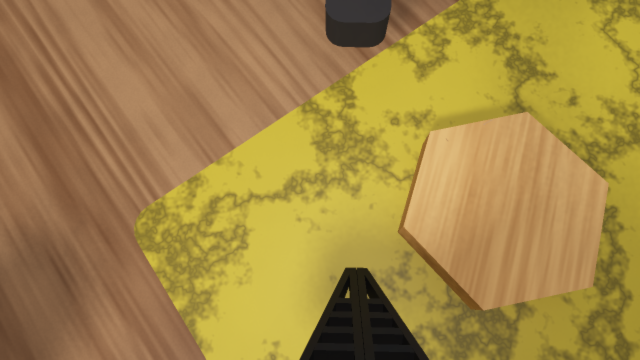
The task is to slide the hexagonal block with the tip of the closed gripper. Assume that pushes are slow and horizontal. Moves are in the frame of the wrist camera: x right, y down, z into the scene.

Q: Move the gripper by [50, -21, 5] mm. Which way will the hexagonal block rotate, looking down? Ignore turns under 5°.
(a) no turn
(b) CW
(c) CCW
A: a

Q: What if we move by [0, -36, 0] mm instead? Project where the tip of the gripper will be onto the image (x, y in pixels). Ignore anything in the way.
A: [356, 182]
